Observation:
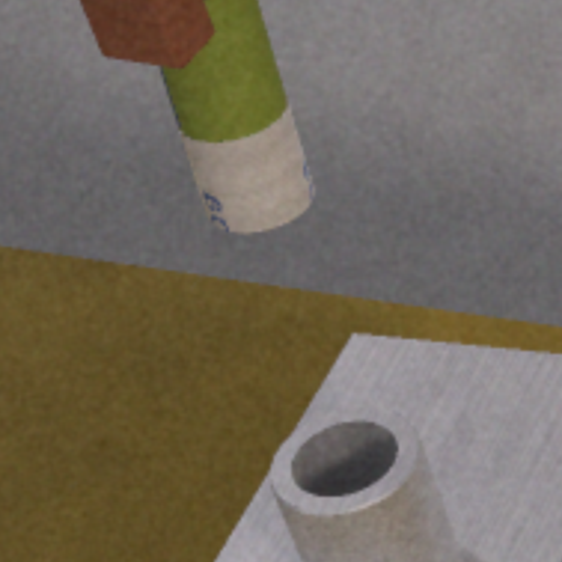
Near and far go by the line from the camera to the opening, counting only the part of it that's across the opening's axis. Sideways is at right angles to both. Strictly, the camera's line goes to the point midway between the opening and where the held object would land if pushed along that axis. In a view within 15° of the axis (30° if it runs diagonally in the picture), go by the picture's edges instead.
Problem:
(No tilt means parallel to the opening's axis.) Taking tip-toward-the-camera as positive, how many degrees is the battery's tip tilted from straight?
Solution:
4 degrees
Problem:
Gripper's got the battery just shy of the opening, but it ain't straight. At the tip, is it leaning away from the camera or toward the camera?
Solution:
Toward
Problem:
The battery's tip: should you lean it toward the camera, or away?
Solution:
away
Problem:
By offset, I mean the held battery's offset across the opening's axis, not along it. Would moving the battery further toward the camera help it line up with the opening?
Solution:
Yes
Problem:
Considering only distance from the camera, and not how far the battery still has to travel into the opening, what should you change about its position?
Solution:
Move it closer to the camera
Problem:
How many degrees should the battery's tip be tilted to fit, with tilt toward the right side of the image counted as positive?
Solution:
3°
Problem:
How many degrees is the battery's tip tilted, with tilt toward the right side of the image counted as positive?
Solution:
-3°
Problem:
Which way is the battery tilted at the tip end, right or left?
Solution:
Left
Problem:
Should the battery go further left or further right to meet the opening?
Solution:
left
